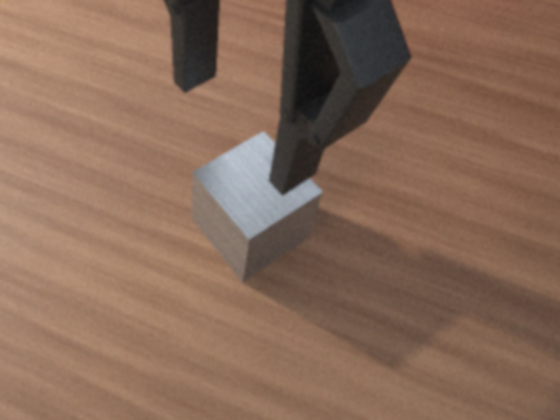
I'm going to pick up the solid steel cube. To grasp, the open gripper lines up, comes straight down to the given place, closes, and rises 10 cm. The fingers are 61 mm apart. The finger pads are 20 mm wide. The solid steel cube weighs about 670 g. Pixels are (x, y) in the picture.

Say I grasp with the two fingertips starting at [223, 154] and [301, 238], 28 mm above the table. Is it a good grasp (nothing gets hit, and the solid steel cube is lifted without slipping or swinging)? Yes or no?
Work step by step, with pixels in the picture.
Way in: clear.
The fingers overlap it by 16 mm from their tips.
Width at the pads: 43 mm
Once gripped, the pads press on it head-on.
Weight: about 670 g
Center of mass: [253, 206], 5 mm horizontally from the middle of where it's gripped
The pads can hold that.
Answer: Yes
